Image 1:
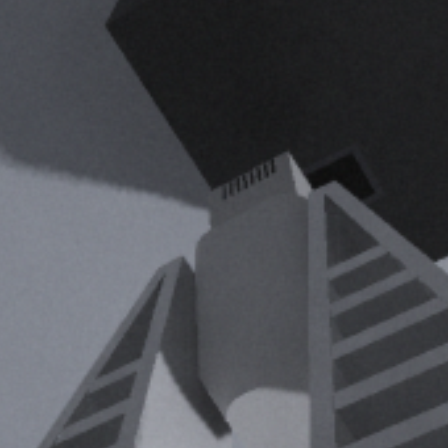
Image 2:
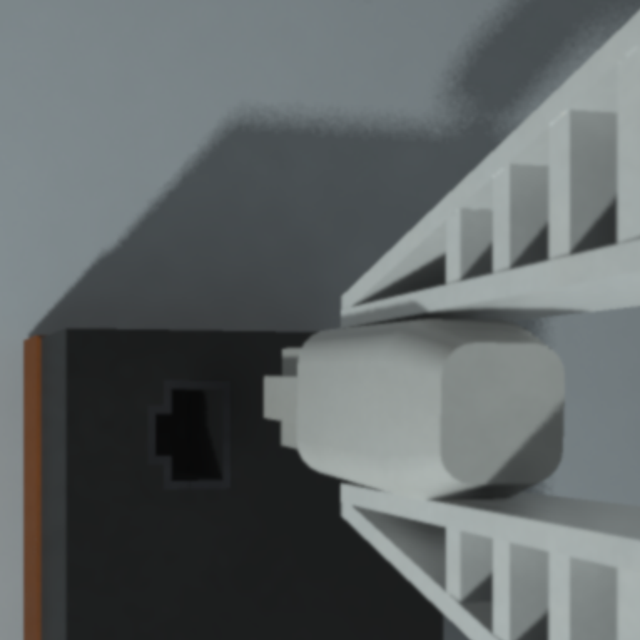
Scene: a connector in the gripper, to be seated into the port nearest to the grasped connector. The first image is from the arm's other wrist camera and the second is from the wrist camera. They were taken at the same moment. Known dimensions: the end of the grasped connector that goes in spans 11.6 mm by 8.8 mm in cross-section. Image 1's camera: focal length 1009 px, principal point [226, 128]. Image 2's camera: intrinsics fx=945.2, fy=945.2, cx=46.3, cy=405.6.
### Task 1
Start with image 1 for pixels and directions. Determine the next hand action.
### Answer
Tilt the connector's rear end 5° left and 4° toward the camera, pivoting on its tip. Move the connector 9 mm right and 7 mm away from the camera. Then guide it straight in.
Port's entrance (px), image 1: [325, 191]
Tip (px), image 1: [260, 190]
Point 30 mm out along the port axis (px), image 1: [338, 307]
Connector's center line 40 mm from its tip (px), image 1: [293, 404]
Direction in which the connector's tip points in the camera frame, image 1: [-0.05, -0.44, 0.90]
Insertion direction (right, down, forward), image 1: [0.04, -0.38, 0.92]
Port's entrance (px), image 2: [197, 434]
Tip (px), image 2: [307, 397]
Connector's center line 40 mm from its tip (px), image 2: [489, 412]
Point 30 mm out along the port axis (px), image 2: [299, 443]
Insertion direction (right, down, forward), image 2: [-0.19, 0.00, 0.98]
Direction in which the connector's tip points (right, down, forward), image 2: [-0.09, -0.04, 1.00]
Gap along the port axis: 12 mm
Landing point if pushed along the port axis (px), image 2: [266, 397]
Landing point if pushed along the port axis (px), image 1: [261, 152]

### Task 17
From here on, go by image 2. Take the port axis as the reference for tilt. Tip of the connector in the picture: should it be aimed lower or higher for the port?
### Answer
lower

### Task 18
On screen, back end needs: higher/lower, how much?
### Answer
Higher, 2°
